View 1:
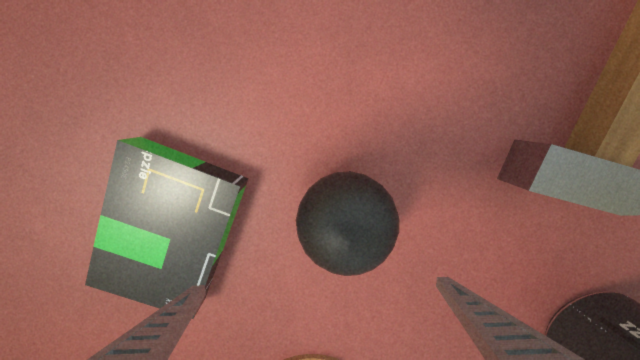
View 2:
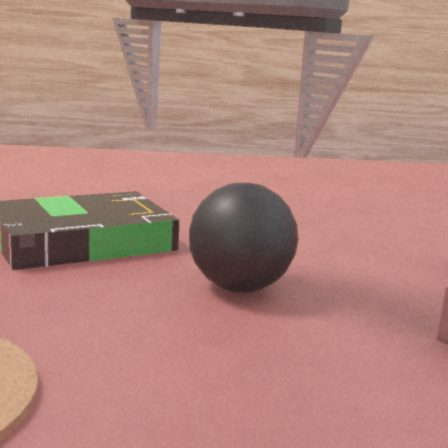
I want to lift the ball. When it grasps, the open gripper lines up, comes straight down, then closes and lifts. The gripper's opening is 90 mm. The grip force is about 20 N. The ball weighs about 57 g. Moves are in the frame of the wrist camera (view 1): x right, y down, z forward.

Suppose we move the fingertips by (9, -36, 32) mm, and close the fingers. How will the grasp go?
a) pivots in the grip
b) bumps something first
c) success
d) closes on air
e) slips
e

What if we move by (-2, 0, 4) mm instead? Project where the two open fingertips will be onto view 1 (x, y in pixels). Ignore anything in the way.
(205, 285) and (427, 277)

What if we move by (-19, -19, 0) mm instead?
(156, 239) and (388, 231)

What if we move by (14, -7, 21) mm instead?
(255, 256) and (447, 249)

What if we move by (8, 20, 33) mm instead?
(249, 302) and (424, 296)

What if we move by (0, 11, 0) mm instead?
(205, 317) and (436, 309)

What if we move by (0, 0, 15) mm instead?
(219, 275) and (421, 268)

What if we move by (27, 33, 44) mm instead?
(288, 315) and (450, 309)
